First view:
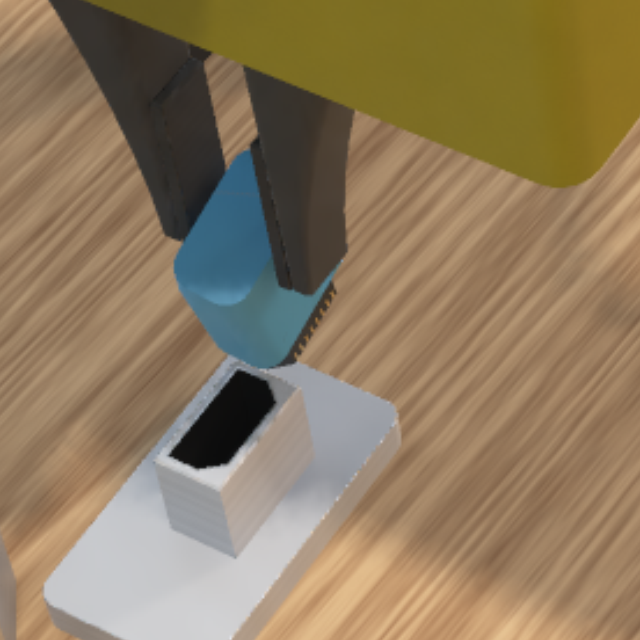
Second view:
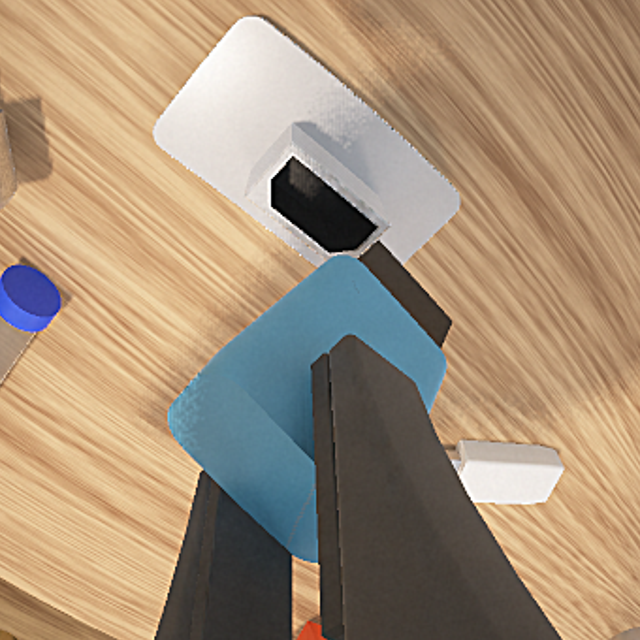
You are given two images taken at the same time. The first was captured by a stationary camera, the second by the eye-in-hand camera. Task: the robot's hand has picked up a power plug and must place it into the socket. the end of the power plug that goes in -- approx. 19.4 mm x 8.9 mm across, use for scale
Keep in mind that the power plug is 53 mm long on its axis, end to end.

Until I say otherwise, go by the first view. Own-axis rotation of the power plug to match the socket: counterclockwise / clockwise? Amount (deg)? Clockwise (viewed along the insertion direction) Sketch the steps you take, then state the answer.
Across its tip, its midline runs from (262, 367) to (322, 265)
Matched to the socket, that would run from (262, 367) to (322, 265)
So it's rolled about 0°
Final answer: 0°
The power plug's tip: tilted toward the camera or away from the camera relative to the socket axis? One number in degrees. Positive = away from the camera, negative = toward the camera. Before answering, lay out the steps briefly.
Tip at (292, 316)
50 mm back along its center line: (244, 231)
If it were straight, that would be at (250, 109)
The difference has a component of 98.2 px toward the camera
At about 4.9 px/mm, that's 98.2 / 4.9 = 20.0 mm
Its rear end leans asin(20.0 / 50) = 24° that way, so its tip points away from the camera
Final answer: 24
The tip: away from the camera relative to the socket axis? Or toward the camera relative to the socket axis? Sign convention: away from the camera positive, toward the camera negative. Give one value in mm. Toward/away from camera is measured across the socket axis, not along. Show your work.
The first view: tip at (292, 316), socket at (227, 422)
The second view: tip at (399, 294), socket at (318, 211)
Let g be the gap along the axis, d the offset away from the first view's camera, and s the offset to the right in the first view
s ≈ 13.9 mm
In the first view it looks 14.4 mm out along the axis: 0.62 g + 0.78 d - 0.02 s = 14.4
In the second view it looks 12.6 mm across the axis (right is positive): 1.0 d - 0.07 s = 12.6
Solving: g = 6.6 mm, d = 13.6 mm
Final answer: 13.6
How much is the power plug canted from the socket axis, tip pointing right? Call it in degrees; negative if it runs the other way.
6
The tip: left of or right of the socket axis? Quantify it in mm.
13.9 mm right
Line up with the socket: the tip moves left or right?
Left
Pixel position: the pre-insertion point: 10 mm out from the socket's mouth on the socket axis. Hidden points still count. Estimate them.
(218, 384)
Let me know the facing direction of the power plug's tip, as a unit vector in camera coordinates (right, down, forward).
[0.03, 0.28, 0.96]
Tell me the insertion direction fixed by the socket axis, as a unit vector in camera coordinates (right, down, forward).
[0.04, 0.65, 0.76]
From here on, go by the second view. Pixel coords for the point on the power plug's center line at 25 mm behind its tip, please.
(354, 356)
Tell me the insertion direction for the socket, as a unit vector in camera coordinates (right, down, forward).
[-0.01, -0.55, 0.83]
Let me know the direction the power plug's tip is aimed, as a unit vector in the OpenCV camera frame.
[0.40, -0.44, 0.81]
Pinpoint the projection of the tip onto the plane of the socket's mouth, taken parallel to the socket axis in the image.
(393, 279)
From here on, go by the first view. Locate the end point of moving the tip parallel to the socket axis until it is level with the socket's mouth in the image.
(297, 340)
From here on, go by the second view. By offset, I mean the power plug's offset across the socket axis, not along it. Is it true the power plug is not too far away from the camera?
No
